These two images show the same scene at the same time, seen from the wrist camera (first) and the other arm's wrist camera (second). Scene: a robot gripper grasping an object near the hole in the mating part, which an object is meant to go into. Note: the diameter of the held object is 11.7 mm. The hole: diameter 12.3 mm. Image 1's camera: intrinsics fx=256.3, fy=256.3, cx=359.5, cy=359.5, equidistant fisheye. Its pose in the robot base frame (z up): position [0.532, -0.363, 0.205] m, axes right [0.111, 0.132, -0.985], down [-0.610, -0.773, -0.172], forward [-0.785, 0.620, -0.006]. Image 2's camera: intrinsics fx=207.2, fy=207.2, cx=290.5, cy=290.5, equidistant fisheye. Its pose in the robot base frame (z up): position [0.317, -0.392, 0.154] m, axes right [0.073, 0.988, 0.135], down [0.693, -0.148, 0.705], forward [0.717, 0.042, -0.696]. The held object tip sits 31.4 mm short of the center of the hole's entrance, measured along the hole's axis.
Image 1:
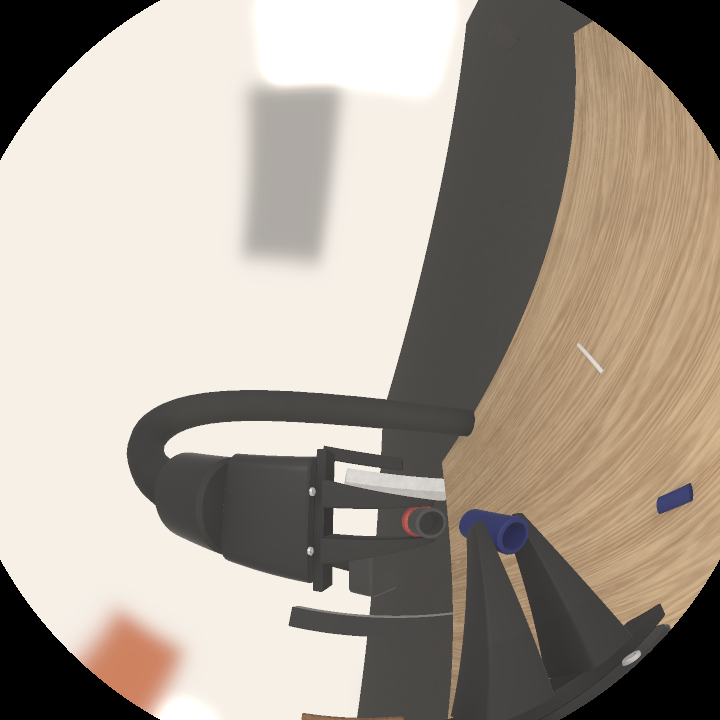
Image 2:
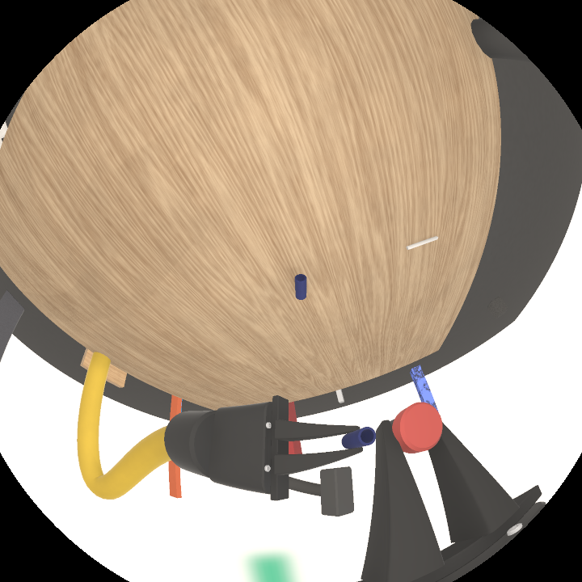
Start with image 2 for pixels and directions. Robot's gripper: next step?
Swing the object's rear end 7° farther from the camera, pivoting on its tip. Shift the object 6 mm down in the image and 2 mm closer to the camera. Then push it straight in.
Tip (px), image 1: [473, 523]
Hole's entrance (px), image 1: [431, 523]
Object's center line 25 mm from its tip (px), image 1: [512, 535]
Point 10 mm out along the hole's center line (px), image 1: [438, 524]
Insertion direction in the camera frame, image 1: [-0.06, 0.52, 0.85]
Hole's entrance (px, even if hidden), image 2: [392, 437]
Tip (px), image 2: [367, 436]
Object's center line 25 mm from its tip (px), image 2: [349, 441]
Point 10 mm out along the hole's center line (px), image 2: [383, 440]
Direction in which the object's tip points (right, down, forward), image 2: [0.16, -0.71, -0.68]
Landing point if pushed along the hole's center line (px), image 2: [391, 425]
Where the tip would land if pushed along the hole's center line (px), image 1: [443, 520]

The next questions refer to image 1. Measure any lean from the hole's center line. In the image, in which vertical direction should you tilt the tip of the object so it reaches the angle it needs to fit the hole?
Down
